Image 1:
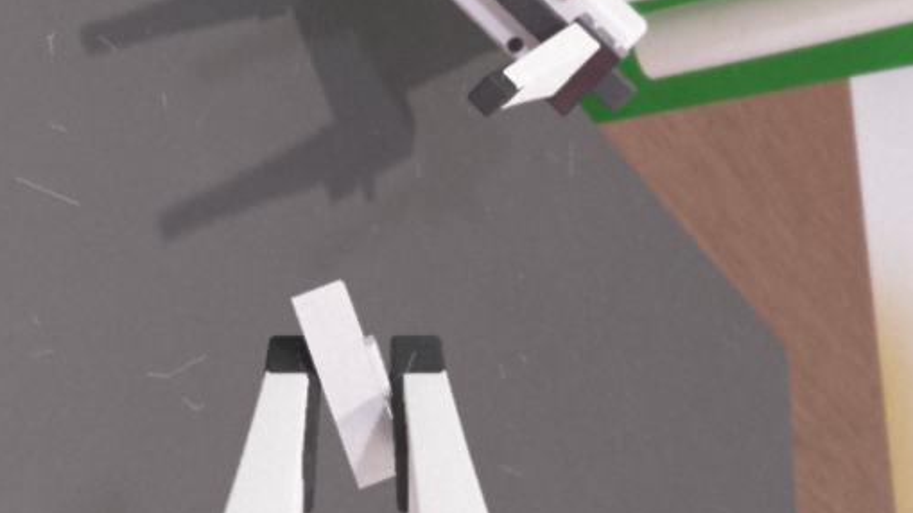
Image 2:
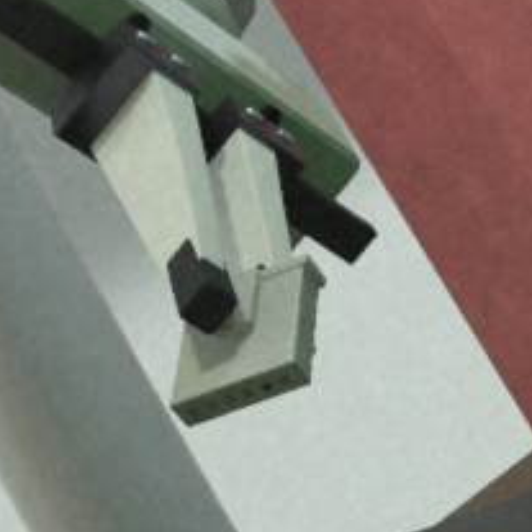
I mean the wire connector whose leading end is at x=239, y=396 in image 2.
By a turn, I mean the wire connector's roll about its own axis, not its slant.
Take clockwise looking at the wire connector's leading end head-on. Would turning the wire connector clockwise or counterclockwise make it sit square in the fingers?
counterclockwise
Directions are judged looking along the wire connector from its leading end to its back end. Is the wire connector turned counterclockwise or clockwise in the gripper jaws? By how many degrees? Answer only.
20° clockwise
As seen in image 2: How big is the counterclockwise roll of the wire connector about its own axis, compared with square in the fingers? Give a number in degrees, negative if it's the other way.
-20
